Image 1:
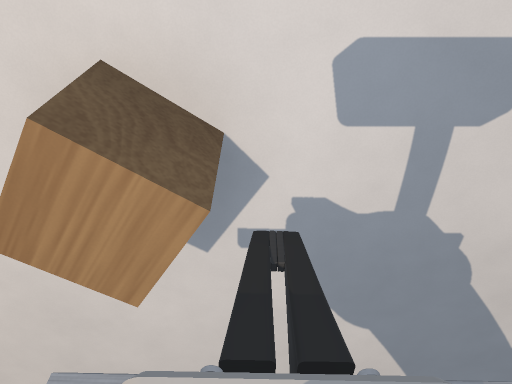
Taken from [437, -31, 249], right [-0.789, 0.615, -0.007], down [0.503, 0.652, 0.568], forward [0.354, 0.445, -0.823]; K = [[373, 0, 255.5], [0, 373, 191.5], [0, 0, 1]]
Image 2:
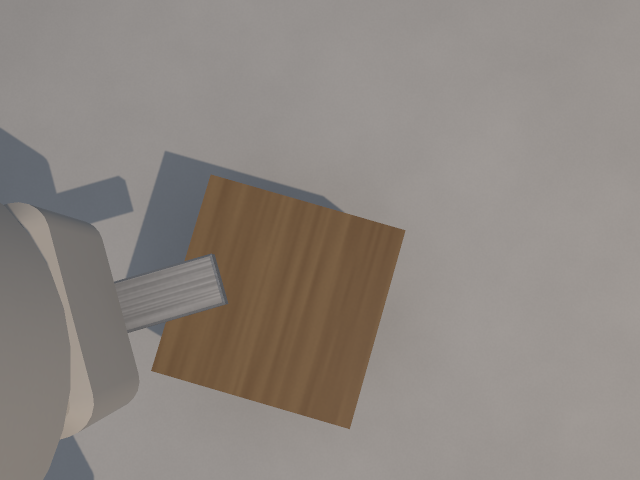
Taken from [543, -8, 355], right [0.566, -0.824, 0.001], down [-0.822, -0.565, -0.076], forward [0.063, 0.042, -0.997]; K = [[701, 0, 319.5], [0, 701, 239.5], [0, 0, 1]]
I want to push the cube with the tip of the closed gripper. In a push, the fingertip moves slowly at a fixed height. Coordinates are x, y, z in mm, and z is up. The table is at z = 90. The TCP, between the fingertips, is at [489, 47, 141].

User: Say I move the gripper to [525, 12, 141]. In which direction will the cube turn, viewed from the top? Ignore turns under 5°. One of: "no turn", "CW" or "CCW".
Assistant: no turn

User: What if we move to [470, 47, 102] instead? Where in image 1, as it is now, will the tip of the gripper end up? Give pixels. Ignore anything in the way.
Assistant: [307, 156]

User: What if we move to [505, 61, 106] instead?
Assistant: [263, 217]

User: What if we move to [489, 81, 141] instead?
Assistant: [323, 283]

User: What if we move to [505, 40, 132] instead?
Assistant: [233, 226]
